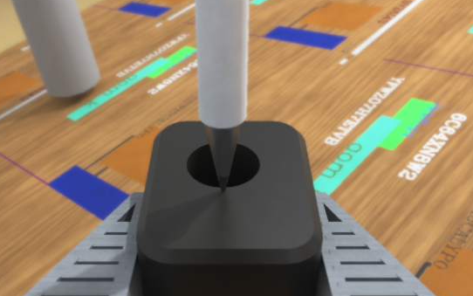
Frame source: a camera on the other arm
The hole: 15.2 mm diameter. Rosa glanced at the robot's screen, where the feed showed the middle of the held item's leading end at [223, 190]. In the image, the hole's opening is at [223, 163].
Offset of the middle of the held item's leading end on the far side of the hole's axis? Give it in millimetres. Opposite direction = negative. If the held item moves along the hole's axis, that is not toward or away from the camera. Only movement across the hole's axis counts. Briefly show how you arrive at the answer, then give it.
Leading end at [223, 190], hole at [223, 163]
Gap along the axis ≈ 0.2 mm
Pushed straight in, it lands at [223, 190]
Its miss has a component of 27.2 px toward the camera
Scale that way ≈ 3.21 px/mm
Offset = 27.2 / 3.21 = 8.5 mm
Answer: -8.5
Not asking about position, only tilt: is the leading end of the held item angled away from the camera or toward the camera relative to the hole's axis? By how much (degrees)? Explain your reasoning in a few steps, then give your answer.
Leading end at [223, 190]
30 mm back along its center line: [222, 51]
If it were straight, that would be at [222, 51]
The difference has a component of 0.0 px away from the camera
At about 2.78 px/mm, that's 0.0 / 2.78 = 0.0 mm
Its tail end leans asin(0.0 / 30) = 0° that way
Answer: 0°
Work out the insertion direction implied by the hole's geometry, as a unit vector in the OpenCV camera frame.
[0.00, 0.83, 0.55]
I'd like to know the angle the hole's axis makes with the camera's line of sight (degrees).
52
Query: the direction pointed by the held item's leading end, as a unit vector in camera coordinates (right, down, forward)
[0.00, 0.83, 0.55]
